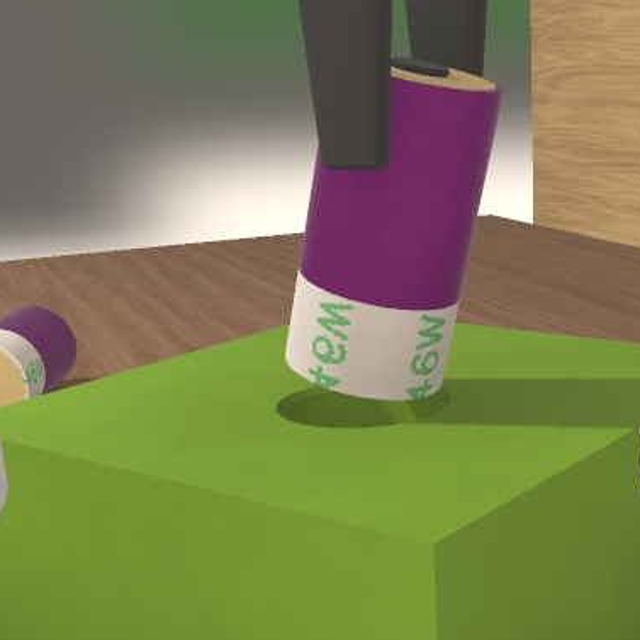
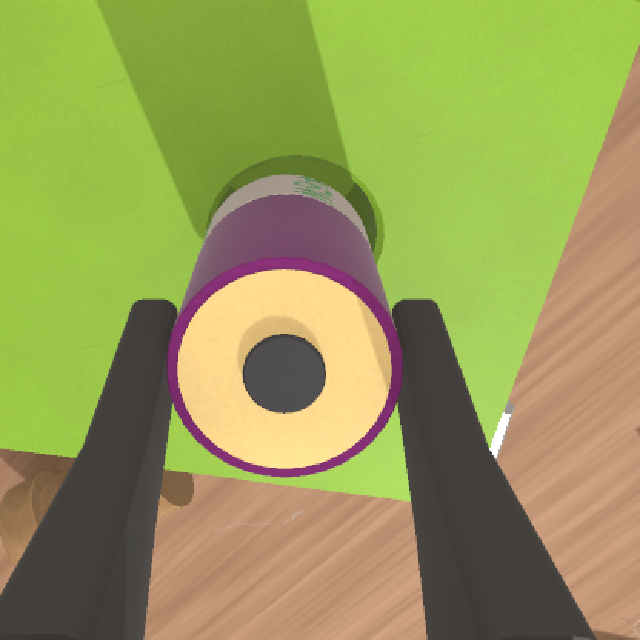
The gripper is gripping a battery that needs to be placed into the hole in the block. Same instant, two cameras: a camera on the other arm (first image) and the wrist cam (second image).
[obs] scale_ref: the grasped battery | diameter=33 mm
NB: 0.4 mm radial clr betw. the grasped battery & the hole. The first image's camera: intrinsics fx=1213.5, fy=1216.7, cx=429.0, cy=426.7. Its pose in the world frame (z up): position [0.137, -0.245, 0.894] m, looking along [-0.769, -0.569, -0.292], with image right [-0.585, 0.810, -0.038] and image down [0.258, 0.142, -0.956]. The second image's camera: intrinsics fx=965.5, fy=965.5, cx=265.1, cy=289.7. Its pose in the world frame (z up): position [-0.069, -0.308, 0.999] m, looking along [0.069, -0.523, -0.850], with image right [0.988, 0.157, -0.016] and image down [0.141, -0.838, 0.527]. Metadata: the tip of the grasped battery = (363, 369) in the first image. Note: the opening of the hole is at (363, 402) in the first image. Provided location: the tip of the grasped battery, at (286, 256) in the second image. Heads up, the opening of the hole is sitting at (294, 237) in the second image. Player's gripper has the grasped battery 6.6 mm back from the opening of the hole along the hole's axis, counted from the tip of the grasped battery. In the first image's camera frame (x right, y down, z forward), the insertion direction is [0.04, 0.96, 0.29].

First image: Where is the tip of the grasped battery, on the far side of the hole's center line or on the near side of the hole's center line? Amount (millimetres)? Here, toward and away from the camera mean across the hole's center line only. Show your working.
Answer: The first image: tip at (363, 369), hole at (363, 402)
The second image: tip at (286, 256), hole at (294, 237)
Let g be the gap along the axis, d the offset away from the first image's camera, and s the offset to the right in the first image
s ≈ 0.4 mm
In the first image it looks 6.9 mm out along the axis: 0.96 g + 0.27 d = 6.9
In the second image it looks -1.8 mm across the axis (right is positive): -0.88 d - 0.48 s = -1.8
Solving: g = 6.7 mm, d = 1.8 mm
Answer: 1.8 mm to the far side

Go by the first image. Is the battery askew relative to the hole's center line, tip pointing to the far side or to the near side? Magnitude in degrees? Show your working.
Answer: If it were straight, the battery would be seen about 76° from end-on
It's seen about 69° from end-on
Its rear end leans 76 - 69 = 7° to the near side, so its tip points to the far side
Answer: 7° to the far side

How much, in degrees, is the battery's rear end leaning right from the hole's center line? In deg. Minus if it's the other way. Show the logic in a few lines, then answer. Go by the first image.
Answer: Tip at (363, 369)
50 mm back along its center line: (408, 128)
If it were straight, that would be at (350, 121)
The difference has a component of 56.8 px right
At about 5.15 px/mm, that's 56.8 / 5.15 = 11.0 mm
Its rear end leans asin(11.0 / 50) = 13° that way, so its tip points left
Answer: 13
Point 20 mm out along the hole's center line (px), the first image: (358, 307)
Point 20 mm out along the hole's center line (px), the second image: (295, 289)
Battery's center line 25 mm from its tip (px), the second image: (285, 294)
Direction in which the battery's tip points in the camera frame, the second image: [0.02, -0.30, 0.95]
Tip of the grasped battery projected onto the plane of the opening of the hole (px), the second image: (286, 240)
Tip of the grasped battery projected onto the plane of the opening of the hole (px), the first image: (365, 400)

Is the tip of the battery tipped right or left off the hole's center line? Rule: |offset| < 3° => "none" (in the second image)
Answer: none

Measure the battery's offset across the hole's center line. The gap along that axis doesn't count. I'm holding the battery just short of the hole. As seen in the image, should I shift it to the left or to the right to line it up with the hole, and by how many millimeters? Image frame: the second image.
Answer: To the right, 1.8 mm
